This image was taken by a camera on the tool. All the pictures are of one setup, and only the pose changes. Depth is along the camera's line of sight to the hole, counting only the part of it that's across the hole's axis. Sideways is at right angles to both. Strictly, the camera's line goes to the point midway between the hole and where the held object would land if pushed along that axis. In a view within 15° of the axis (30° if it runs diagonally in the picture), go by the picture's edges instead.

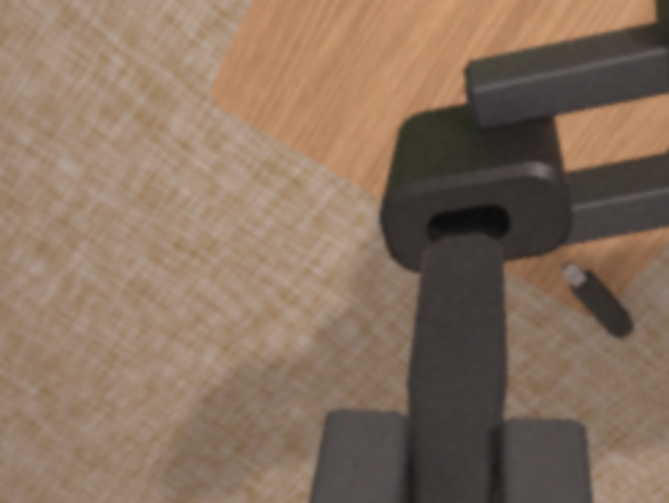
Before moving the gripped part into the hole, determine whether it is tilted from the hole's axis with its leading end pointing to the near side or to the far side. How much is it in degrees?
0 degrees
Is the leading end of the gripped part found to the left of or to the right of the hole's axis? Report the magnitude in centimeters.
left, 0.08 cm
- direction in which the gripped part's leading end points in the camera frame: [0.05, -0.51, 0.86]

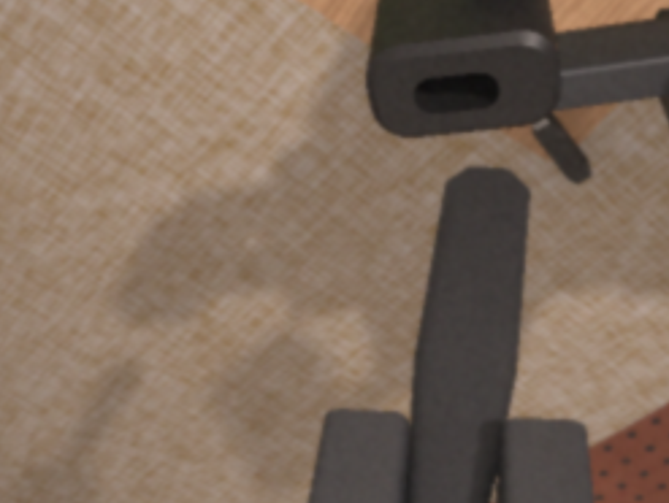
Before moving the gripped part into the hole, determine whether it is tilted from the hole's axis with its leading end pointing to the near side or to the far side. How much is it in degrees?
near side, 4 degrees
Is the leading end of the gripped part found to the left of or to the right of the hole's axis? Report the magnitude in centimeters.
right, 0.54 cm
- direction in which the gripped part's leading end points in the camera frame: [0.12, -0.72, 0.68]

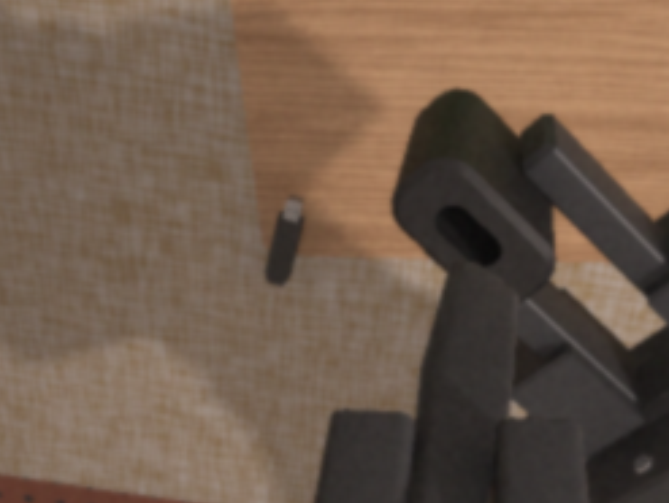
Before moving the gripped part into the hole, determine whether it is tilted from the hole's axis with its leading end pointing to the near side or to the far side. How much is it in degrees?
far side, 9 degrees
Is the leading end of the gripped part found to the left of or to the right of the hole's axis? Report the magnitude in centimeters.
right, 0.37 cm
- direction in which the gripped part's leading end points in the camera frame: [0.12, -0.39, 0.91]

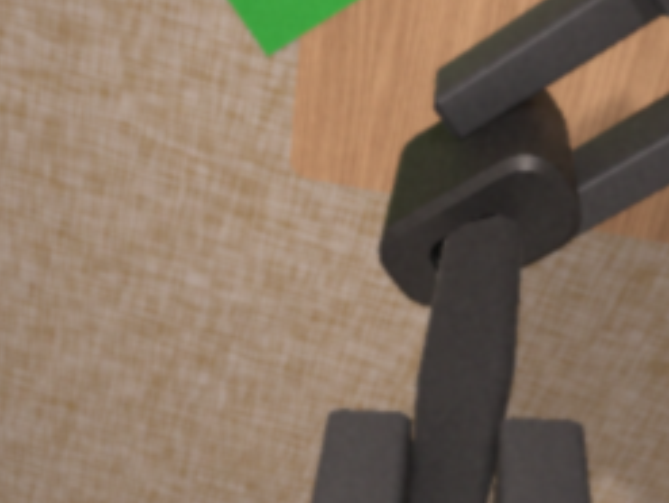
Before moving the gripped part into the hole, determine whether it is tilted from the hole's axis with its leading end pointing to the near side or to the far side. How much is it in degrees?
near side, 2 degrees
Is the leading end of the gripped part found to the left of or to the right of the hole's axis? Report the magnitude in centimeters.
right, 0.22 cm
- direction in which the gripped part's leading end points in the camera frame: [0.11, -0.56, 0.82]

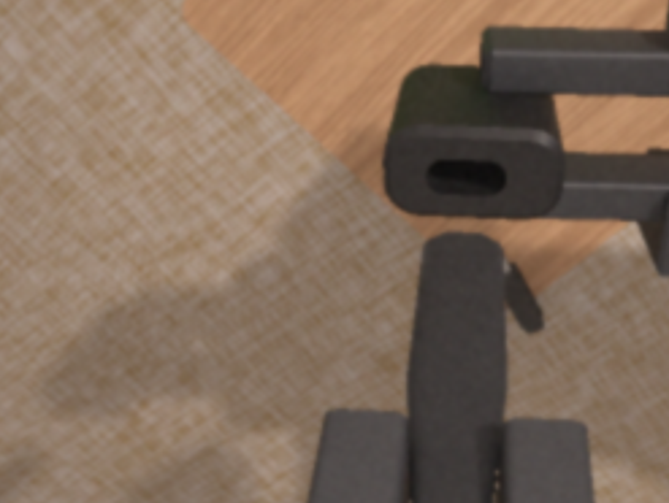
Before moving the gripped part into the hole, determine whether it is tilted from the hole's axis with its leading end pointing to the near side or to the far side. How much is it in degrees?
0 degrees
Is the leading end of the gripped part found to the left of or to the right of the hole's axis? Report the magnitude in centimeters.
0.00 cm
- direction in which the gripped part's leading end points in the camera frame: [0.05, -0.52, 0.85]

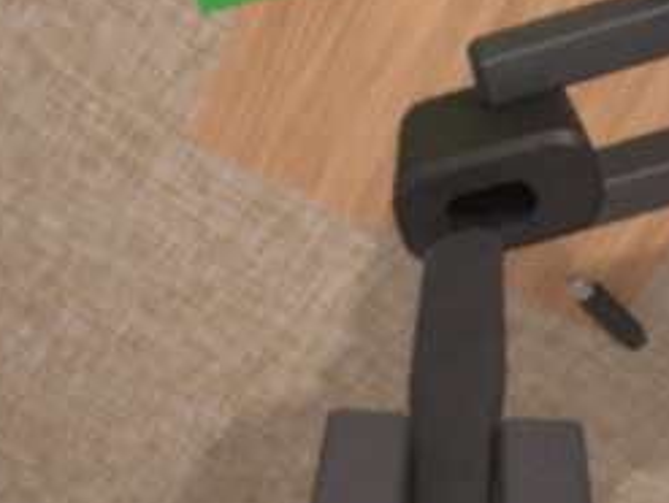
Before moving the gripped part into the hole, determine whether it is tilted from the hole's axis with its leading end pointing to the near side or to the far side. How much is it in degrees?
near side, 3 degrees
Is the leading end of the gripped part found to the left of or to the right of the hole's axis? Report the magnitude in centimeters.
left, 0.53 cm
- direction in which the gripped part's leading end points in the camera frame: [0.05, -0.52, 0.85]

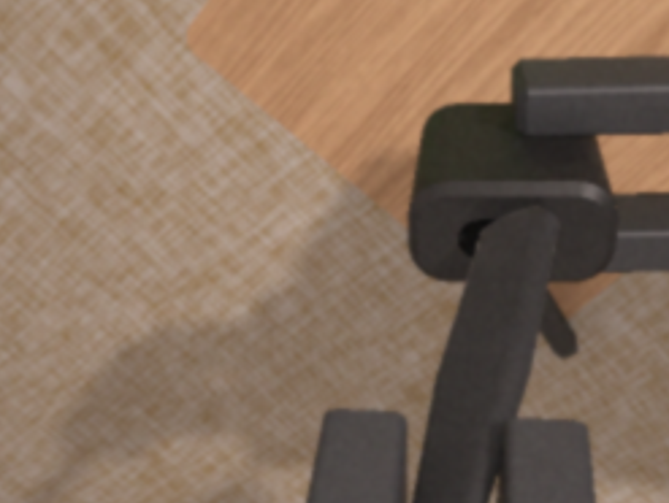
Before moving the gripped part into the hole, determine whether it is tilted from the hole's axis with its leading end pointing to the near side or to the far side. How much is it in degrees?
near side, 5 degrees
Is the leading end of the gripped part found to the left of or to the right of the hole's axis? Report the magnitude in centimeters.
right, 0.33 cm
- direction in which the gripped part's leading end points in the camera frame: [0.21, -0.59, 0.78]

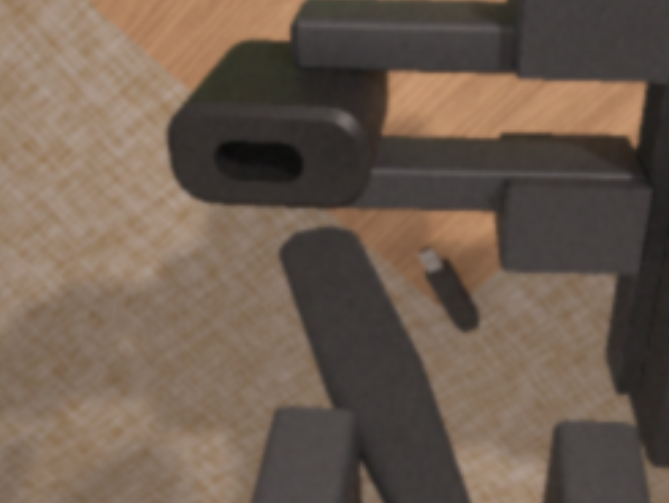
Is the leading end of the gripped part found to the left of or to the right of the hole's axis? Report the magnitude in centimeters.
right, 1.37 cm
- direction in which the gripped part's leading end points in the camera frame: [-0.31, -0.52, 0.79]
